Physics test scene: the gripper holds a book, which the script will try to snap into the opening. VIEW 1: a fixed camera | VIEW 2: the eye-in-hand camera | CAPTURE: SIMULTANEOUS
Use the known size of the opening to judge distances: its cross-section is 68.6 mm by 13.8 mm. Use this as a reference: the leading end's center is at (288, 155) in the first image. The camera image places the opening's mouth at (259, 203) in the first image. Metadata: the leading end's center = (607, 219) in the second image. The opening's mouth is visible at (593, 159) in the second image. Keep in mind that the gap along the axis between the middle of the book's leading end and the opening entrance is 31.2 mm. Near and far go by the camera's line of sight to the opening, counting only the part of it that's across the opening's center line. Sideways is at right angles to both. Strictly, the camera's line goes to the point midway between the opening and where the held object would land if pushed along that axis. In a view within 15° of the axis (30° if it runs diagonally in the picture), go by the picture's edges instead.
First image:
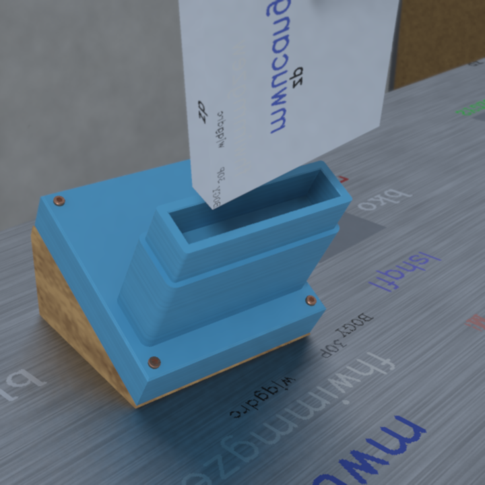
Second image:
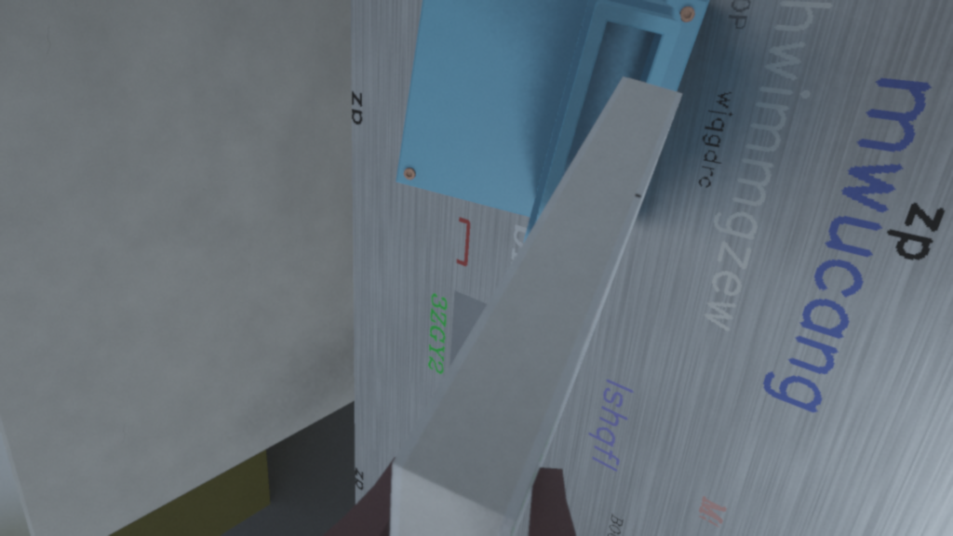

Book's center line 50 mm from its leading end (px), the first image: (295, 27)
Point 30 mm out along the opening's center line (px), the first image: (288, 145)
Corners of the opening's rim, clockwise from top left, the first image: (168, 212), (320, 168), (341, 195), (189, 243)
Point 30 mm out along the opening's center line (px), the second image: (593, 197)
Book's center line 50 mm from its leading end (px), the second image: (537, 377)
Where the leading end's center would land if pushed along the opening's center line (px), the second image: (605, 176)
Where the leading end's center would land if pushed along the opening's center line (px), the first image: (258, 215)
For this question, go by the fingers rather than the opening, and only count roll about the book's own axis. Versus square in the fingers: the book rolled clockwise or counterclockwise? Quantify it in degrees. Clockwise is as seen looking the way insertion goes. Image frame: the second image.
Clockwise, 10.3°
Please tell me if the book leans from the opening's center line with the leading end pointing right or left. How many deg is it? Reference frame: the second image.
Right, 14.5°
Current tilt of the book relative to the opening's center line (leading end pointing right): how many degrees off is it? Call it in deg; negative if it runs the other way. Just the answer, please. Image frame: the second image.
14.5
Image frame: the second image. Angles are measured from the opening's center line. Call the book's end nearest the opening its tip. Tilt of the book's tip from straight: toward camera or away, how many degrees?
Toward, 11.2°
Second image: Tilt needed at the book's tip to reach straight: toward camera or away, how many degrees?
Away, 11.2°
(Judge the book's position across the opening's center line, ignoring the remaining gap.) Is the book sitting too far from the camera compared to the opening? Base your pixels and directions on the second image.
Yes
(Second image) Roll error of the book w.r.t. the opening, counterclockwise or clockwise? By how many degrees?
Counterclockwise, 0.9°
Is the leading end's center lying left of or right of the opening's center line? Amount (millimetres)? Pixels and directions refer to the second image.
Right, 3.2 mm
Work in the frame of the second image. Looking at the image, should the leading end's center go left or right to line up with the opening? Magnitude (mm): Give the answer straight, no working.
Left, 3.2 mm
